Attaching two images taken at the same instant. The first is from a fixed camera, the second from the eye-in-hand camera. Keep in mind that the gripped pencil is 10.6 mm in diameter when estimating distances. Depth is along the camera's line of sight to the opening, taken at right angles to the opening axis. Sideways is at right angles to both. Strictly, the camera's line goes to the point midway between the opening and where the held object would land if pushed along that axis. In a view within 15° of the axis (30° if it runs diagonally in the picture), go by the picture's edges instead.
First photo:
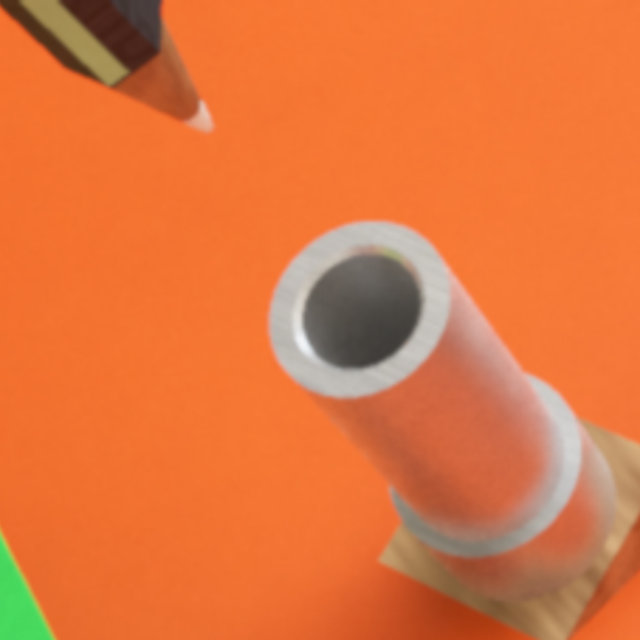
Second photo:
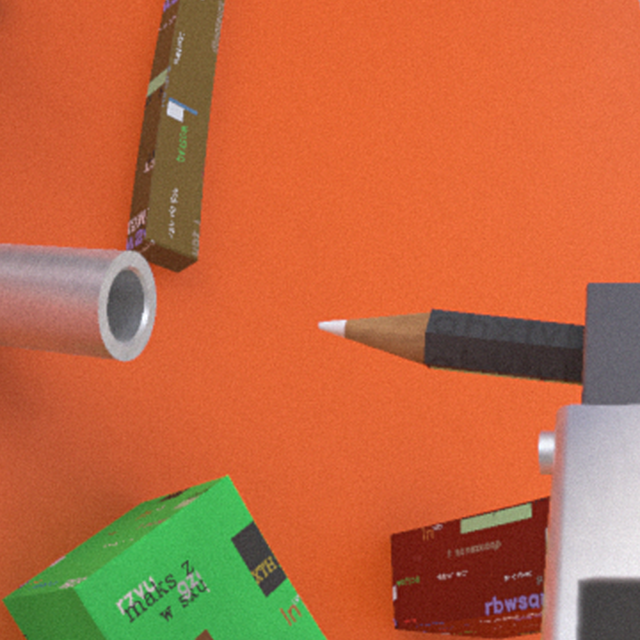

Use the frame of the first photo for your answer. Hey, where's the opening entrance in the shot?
[358, 308]

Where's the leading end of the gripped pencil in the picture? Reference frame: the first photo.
[208, 127]

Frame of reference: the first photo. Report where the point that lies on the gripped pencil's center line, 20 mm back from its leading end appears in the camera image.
[111, 30]

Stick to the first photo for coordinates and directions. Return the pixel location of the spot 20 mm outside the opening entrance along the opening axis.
[291, 225]

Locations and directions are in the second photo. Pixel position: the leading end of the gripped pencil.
[319, 325]

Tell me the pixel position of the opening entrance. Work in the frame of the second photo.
[128, 306]

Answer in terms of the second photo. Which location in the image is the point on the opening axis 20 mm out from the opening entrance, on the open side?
[219, 314]

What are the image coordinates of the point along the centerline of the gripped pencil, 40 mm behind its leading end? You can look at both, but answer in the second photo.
[552, 352]

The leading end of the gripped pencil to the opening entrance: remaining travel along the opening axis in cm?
3.98 cm

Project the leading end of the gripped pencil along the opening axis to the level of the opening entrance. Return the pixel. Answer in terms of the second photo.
[126, 309]

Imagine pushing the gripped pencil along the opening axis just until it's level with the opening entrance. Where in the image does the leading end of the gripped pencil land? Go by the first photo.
[352, 304]

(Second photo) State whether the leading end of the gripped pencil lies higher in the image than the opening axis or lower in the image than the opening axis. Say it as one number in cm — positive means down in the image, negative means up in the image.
0.06

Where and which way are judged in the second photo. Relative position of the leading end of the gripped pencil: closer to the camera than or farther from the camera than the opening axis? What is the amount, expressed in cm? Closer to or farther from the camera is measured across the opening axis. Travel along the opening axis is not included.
Closer, 0.07 cm

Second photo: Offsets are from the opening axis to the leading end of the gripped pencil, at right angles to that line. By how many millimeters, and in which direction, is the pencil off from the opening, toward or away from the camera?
0.7 mm toward the camera

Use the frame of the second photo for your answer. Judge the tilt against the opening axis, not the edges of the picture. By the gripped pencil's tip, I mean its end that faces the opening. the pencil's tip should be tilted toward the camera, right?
no

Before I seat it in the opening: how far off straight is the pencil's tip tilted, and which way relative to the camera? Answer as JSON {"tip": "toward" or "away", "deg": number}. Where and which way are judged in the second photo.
{"tip": "toward", "deg": 3}

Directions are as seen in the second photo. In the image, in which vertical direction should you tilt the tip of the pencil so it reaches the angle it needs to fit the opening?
Down

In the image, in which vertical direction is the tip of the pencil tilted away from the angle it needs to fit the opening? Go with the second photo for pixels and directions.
Up
